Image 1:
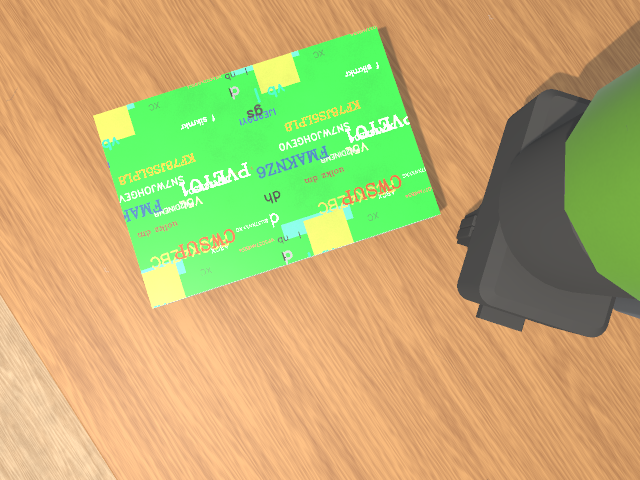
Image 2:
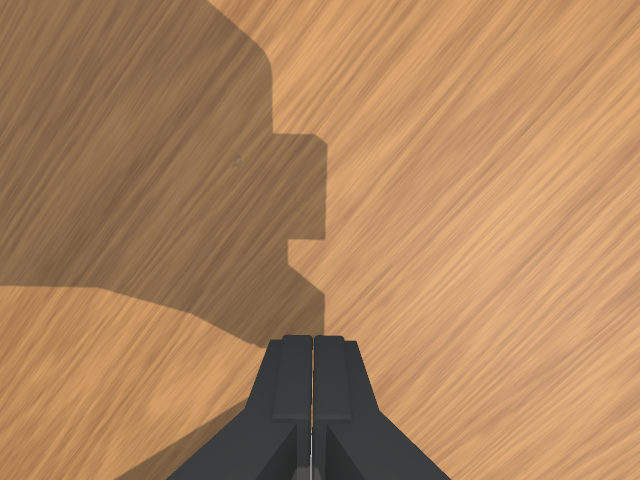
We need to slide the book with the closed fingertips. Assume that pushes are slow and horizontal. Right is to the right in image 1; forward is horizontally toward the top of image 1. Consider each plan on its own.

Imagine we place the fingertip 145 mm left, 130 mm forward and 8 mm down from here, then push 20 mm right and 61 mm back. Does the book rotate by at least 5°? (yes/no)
yes

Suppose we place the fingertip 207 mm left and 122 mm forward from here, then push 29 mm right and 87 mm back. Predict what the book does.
It slides, and turns counterclockwise by about 30° (seen from above).

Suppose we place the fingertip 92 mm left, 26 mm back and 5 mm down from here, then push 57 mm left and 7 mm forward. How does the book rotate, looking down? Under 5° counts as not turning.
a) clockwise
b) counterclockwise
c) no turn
a

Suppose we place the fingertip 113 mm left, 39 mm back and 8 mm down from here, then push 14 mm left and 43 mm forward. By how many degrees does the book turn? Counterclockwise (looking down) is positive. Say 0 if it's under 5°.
0

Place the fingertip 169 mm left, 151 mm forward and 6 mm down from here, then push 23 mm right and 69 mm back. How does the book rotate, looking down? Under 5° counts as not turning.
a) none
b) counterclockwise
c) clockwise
a

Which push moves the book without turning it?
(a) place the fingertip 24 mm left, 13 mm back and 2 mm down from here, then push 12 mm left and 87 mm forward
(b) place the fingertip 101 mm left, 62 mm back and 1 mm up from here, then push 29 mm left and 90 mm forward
(b)

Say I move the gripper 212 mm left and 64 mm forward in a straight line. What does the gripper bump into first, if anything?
The book

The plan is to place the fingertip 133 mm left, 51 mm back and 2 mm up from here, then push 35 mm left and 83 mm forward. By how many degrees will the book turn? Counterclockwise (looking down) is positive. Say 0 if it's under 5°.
-28

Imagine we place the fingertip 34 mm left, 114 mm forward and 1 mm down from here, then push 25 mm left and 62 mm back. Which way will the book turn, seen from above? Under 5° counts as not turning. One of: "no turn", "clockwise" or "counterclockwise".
clockwise
